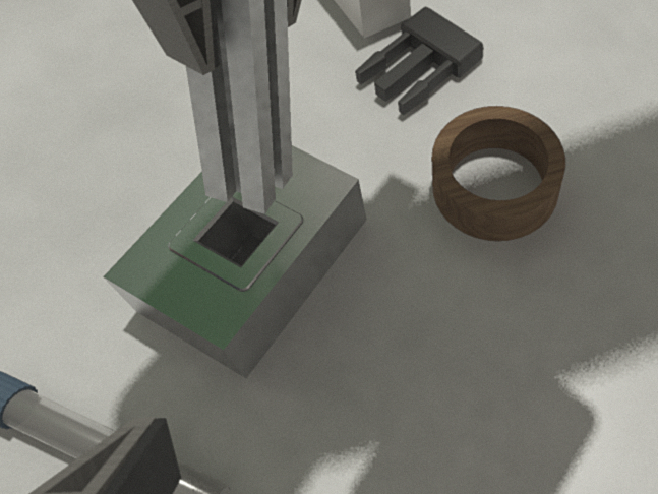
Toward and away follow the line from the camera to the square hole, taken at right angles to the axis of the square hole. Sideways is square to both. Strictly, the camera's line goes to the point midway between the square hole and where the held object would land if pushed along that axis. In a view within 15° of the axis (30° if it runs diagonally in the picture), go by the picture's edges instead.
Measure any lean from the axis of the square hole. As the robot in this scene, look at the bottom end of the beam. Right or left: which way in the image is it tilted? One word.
left
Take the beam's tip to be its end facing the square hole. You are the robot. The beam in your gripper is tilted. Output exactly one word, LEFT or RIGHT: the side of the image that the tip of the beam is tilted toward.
LEFT
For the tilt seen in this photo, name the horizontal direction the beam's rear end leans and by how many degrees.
Right, 13°
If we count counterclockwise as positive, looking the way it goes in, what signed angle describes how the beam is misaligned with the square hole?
13°
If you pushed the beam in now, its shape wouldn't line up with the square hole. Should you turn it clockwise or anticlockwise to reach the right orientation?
Turn it clockwise.
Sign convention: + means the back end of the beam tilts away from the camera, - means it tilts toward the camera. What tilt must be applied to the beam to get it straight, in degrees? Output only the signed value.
-9
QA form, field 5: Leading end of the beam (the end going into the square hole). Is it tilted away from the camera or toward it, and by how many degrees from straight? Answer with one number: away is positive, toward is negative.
-9°
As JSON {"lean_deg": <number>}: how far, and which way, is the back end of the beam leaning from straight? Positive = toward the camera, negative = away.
{"lean_deg": -9}
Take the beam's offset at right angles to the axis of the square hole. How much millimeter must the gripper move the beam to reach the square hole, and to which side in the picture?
8.3 mm to the left
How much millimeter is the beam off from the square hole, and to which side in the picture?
8.3 mm to the right
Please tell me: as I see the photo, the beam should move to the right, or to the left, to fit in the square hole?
To the left
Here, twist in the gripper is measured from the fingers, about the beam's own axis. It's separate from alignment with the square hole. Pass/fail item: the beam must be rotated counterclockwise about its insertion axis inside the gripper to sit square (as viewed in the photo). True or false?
False
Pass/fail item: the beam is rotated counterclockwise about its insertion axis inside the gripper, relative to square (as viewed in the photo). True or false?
True
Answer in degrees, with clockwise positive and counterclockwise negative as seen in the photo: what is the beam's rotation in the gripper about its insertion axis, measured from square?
-15°
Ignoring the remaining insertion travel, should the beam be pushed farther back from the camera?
Yes.
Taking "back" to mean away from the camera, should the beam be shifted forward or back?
back
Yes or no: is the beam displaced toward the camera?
Yes
